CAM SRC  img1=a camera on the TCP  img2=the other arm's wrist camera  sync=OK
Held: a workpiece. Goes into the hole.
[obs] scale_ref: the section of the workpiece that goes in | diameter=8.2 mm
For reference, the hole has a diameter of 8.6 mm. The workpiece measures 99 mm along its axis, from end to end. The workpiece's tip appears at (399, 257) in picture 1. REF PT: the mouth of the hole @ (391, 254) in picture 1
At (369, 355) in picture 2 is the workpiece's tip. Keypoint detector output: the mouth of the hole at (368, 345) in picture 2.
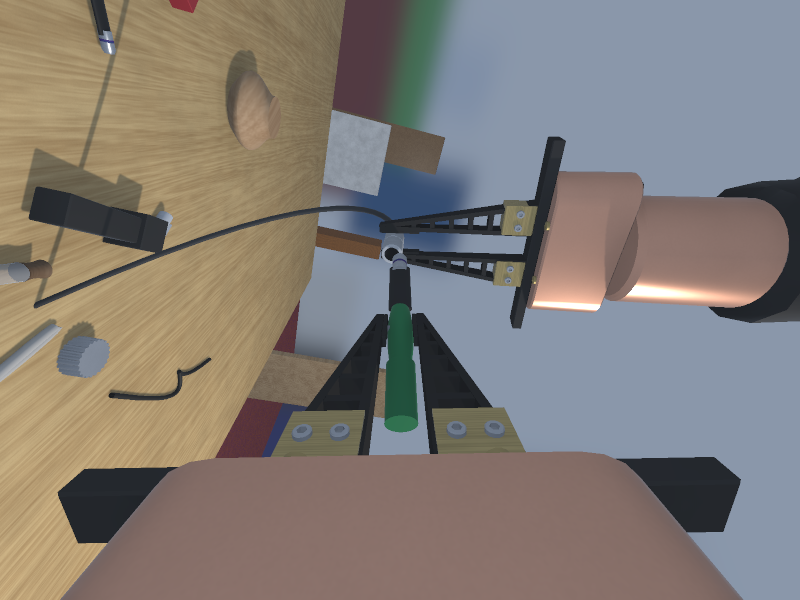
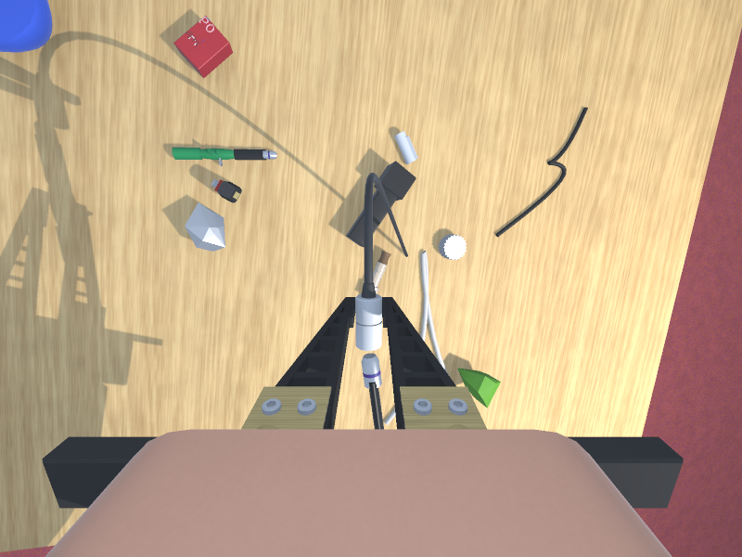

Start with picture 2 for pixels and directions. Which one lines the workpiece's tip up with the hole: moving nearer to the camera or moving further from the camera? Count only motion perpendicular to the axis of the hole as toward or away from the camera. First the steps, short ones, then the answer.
Picture 2: tip at (369, 355), hole at (368, 345)
Picture 1: tip at (399, 257), hole at (391, 254)
Let g be the gap along the axis, d the offset away from picture 2's camera, and s the offset to the right in picture 2
s ≈ 0.3 mm
In picture 2 it looks 4.6 mm out along the axis: 0.91 g - 0.42 d = 4.6
In picture 1 it looks 4.6 mm across the axis (right is positive): -0.99 d + 0.17 s = 4.6
Solving: g = 2.9 mm, d = -4.6 mm
Answer: Further
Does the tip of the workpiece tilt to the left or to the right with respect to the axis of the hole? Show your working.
Tip at (369, 355)
30 mm back along its center line: (377, 416)
If it were straight, that would be at (369, 414)
The difference has a component of 7.9 px to the right
At about 2.11 px/mm, that's 7.9 / 2.11 = 3.7 mm
Its tail end leans asin(3.7 / 30) = 7° that way, so its tip points to the left
Answer: Left
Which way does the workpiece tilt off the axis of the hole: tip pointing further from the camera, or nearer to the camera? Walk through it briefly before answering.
Tip at (369, 355)
30 mm back along its center line: (377, 416)
If it were straight, that would be at (369, 414)
The difference has a component of 2.6 px nearer to the camera
At about 1.39 px/mm, that's 2.6 / 1.39 = 1.9 mm
Its tail end leans asin(1.9 / 30) = 4° that way, so its tip points further from the camera
Answer: Further
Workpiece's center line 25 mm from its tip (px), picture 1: (399, 285)
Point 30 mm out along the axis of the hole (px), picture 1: (387, 281)
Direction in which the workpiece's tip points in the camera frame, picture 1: [-0.01, -0.66, 0.75]
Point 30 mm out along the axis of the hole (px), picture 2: (368, 402)
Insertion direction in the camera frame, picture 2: [0.00, -0.98, -0.20]
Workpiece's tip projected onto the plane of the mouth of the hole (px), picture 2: (369, 349)
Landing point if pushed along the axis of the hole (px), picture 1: (399, 254)
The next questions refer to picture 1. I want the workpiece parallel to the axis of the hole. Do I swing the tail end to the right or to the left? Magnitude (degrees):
5° left
